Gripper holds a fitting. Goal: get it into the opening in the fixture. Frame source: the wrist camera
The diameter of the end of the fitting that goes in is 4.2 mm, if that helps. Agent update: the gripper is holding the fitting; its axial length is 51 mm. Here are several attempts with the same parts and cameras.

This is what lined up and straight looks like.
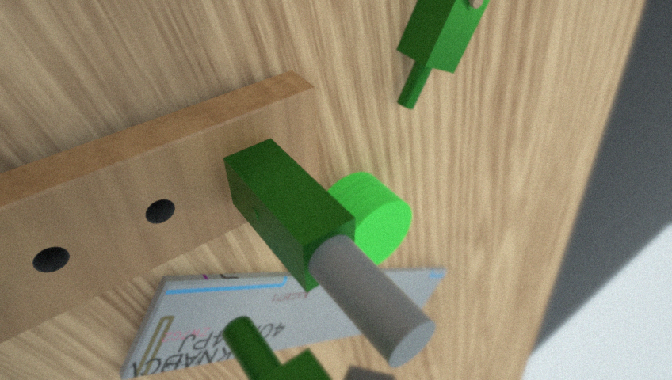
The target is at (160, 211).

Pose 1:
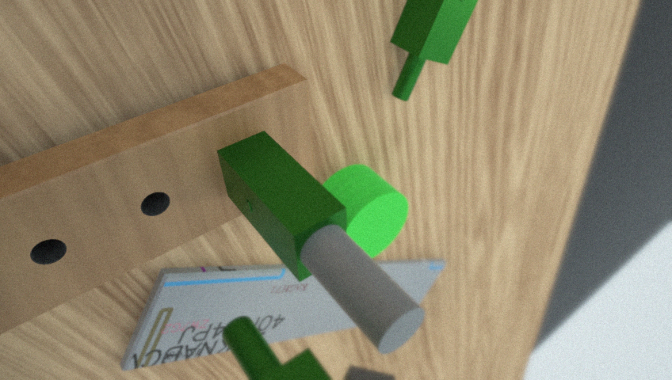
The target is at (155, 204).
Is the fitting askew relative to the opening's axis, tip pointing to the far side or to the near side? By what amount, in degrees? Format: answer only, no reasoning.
0°
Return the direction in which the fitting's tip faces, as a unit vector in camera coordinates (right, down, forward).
[-0.59, -0.54, 0.60]

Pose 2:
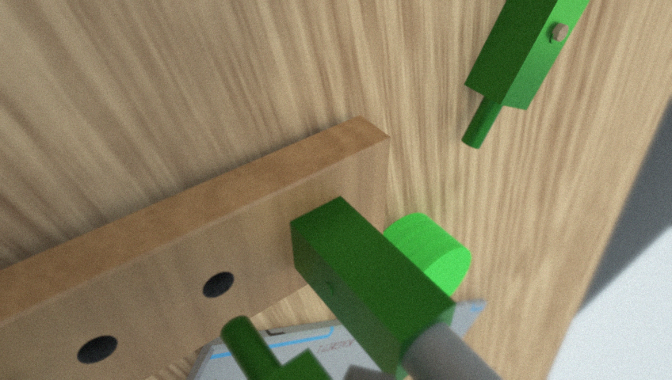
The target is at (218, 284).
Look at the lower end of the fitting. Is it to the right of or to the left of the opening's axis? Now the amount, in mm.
Left, 1 mm
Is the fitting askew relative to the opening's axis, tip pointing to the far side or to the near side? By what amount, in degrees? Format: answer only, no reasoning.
Near side, 1°
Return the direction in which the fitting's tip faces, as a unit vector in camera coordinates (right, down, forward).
[-0.60, -0.55, 0.58]

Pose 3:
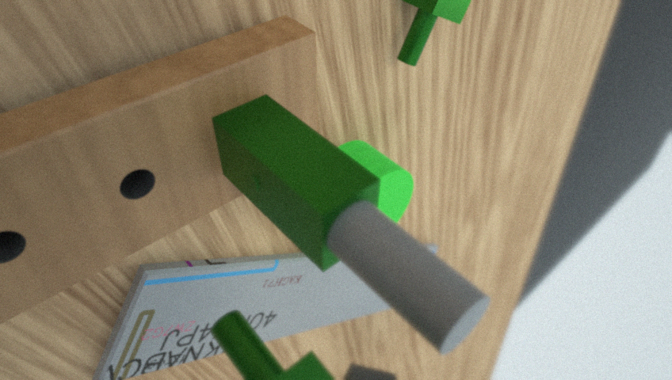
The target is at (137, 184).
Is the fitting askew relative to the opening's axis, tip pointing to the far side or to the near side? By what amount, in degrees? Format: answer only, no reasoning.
Near side, 9°
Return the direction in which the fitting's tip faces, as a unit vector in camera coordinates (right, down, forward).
[-0.65, -0.64, 0.42]

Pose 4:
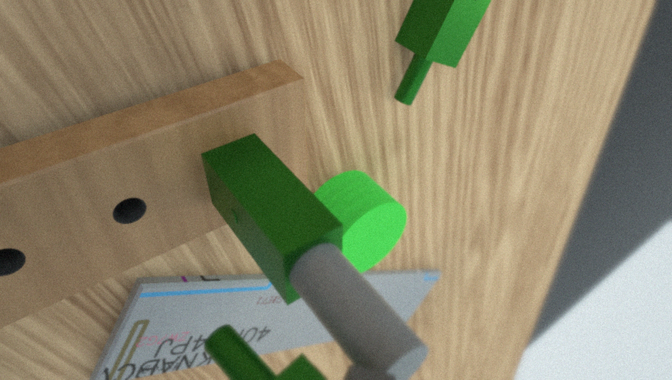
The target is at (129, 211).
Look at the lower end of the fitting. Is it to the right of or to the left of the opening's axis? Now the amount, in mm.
Right, 2 mm
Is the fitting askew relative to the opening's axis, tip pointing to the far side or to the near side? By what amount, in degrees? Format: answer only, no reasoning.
Near side, 5°
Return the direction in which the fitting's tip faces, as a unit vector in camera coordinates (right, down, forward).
[-0.71, -0.54, 0.46]

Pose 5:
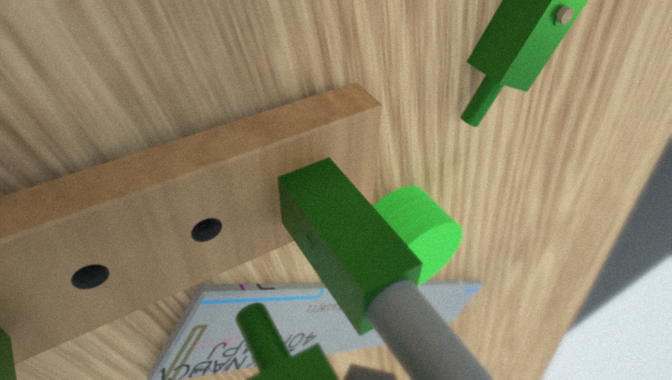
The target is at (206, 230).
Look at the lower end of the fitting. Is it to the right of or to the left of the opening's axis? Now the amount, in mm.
0 mm
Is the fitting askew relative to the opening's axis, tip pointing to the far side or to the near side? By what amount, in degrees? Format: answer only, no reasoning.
Far side, 1°
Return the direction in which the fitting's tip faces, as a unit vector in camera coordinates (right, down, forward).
[-0.49, -0.61, 0.62]

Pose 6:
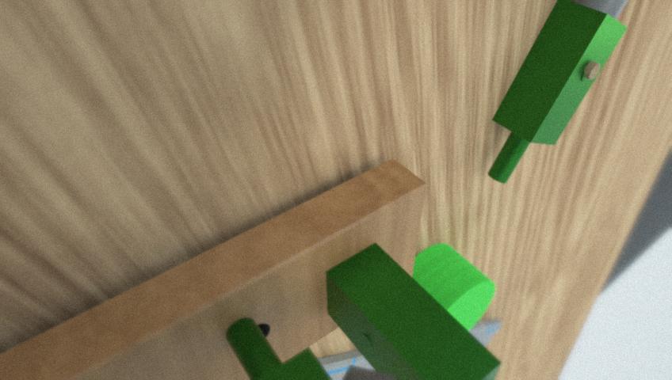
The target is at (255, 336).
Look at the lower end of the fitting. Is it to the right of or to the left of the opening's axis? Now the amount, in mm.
Left, 1 mm
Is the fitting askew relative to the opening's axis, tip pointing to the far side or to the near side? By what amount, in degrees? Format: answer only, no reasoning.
Far side, 3°
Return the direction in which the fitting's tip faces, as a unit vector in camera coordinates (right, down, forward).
[-0.56, -0.52, 0.64]
